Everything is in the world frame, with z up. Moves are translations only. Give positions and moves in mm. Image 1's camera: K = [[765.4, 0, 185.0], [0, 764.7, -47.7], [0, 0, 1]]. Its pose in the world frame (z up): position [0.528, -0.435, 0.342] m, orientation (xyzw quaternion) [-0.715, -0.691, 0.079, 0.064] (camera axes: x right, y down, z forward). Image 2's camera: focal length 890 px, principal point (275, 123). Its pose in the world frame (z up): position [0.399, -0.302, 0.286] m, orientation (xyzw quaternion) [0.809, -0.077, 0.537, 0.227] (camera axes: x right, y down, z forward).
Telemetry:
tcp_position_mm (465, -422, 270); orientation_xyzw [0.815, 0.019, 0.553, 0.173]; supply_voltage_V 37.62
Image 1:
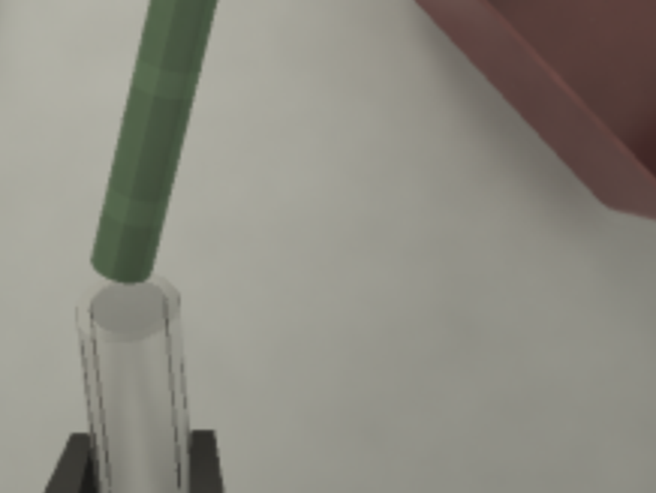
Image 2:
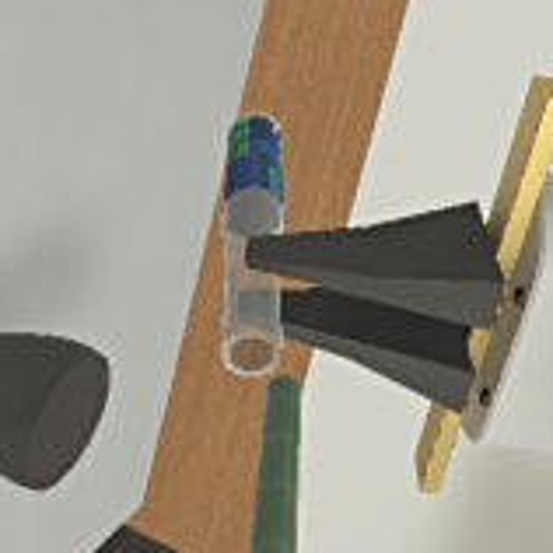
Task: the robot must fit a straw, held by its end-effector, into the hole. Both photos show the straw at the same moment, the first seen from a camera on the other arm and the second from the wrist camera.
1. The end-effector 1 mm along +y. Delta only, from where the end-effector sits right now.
(0, 1, 0)
